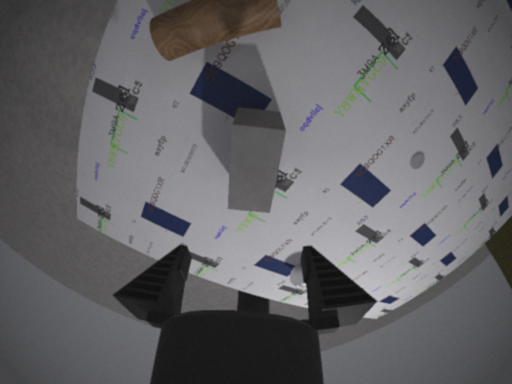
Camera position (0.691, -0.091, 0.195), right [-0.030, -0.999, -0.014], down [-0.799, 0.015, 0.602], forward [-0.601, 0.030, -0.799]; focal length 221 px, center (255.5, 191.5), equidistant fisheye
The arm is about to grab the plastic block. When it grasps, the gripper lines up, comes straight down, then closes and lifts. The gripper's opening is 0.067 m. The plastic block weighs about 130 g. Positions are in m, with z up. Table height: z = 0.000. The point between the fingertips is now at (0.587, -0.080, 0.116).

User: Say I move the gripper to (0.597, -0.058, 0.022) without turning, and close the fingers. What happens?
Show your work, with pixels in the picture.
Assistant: Open fingertips: (189, 160) and (262, 159)
Their height above the table: 0.022 m
Way in: a finger hits the plastic block at (264, 167).
Answer: A finger hits the plastic block on the way in.
